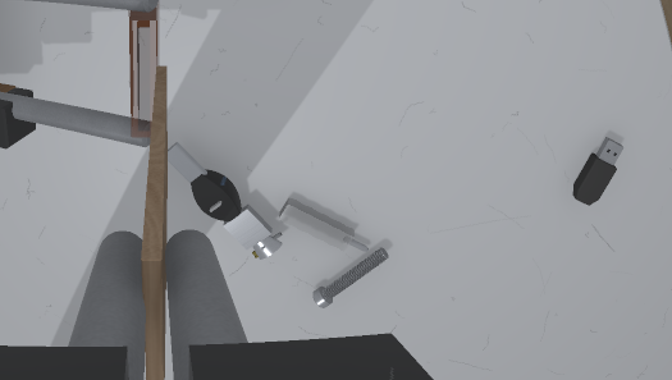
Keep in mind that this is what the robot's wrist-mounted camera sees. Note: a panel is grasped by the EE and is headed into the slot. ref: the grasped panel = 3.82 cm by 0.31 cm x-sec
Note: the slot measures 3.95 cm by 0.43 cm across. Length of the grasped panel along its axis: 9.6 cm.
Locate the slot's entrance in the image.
[143, 81]
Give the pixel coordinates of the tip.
[162, 124]
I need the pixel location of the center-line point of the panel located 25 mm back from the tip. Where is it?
[160, 160]
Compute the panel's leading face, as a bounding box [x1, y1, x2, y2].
[156, 65, 167, 178]
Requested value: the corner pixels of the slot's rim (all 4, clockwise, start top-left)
[136, 27], [149, 27], [150, 131], [138, 131]
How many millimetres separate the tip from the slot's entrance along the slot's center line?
30.3 mm
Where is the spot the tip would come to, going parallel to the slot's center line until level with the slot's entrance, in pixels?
[160, 89]
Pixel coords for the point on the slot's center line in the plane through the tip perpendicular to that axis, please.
[142, 114]
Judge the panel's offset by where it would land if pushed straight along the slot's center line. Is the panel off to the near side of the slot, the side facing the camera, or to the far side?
far
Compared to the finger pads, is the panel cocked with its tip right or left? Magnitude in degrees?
2° right
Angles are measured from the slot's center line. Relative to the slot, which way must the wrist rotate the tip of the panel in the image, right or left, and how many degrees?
Left, 2 degrees
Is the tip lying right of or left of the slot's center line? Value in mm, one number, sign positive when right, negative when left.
+6.0
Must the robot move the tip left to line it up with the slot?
Yes
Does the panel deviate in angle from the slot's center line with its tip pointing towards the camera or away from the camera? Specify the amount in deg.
1° away
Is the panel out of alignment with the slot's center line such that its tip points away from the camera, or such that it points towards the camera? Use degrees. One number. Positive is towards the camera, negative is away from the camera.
-1
